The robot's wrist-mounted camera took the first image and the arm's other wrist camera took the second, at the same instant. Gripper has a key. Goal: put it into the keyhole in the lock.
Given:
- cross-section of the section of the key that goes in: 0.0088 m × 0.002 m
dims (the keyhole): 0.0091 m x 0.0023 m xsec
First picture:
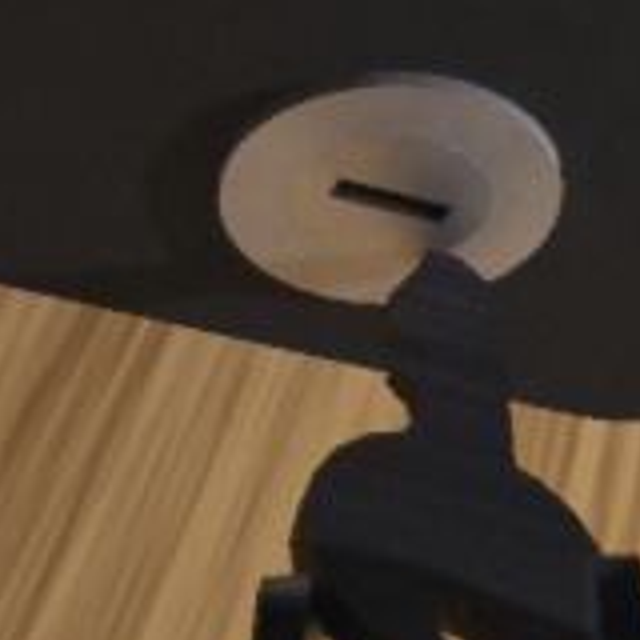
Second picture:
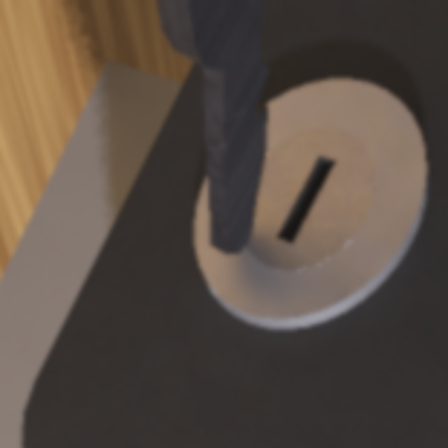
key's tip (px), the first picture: (439, 262)
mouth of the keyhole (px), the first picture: (390, 201)
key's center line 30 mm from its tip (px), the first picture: (452, 548)
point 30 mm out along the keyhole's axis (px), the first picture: (400, 579)
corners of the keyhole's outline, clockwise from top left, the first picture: (339, 177), (453, 206), (440, 224), (327, 195)
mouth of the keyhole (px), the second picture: (306, 200)
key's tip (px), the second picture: (238, 238)
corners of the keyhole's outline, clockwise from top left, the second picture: (319, 155), (337, 161), (293, 244), (275, 238)
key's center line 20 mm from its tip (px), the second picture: (237, 40)
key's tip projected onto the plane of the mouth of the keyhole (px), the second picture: (240, 242)
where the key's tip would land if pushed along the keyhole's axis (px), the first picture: (438, 257)
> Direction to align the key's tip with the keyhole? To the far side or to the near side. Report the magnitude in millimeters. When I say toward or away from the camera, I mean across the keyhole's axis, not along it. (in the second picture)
far side, 0.5 mm
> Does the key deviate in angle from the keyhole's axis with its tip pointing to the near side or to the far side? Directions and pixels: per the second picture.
far side
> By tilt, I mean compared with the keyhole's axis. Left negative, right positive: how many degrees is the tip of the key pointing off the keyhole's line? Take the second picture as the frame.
-16°
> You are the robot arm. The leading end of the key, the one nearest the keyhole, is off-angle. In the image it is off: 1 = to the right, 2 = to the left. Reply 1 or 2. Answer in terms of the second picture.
2
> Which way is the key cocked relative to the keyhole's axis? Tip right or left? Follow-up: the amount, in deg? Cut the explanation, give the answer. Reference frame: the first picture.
0°
